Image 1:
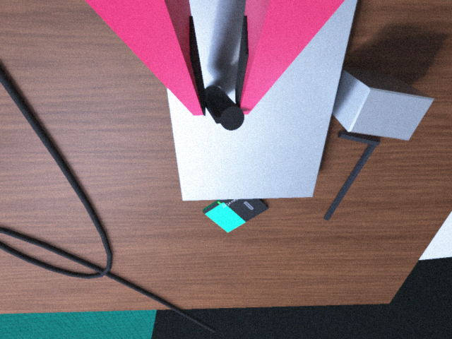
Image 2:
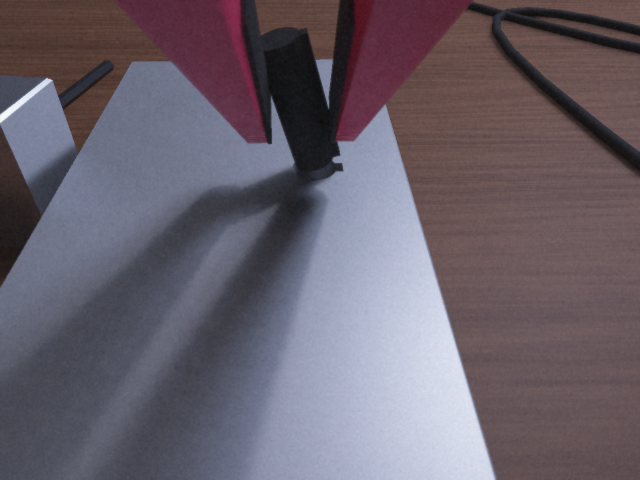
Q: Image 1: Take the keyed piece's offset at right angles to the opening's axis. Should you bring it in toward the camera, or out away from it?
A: Out away from it
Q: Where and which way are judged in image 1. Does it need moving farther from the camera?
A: Yes.
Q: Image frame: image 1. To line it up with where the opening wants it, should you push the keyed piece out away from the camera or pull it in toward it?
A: Push out
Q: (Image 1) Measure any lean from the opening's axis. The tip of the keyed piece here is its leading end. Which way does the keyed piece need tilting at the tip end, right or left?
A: Right
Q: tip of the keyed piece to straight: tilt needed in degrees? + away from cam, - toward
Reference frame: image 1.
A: -5°
